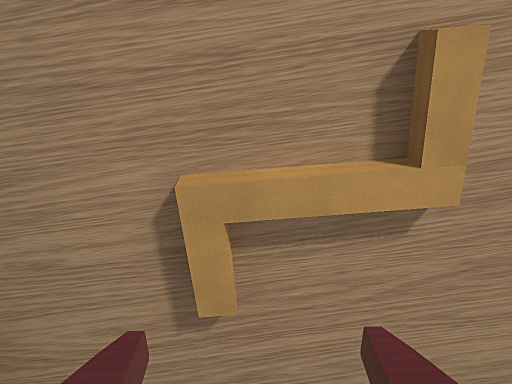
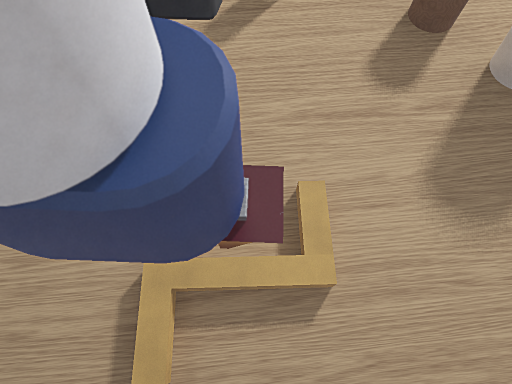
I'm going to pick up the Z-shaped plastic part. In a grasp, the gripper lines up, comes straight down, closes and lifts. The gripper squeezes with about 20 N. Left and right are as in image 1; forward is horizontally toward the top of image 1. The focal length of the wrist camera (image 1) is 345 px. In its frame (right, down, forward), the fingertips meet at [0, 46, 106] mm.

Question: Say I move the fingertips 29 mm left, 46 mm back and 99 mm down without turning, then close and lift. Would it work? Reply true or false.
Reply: false

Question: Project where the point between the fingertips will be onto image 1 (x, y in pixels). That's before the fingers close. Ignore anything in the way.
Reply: [206, 269]

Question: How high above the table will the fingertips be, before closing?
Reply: 27 mm

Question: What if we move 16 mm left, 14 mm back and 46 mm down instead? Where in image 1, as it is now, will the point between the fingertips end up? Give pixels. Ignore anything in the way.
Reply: [217, 282]

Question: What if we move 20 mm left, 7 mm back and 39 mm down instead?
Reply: [204, 279]

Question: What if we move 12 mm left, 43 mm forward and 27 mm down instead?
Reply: [215, 179]
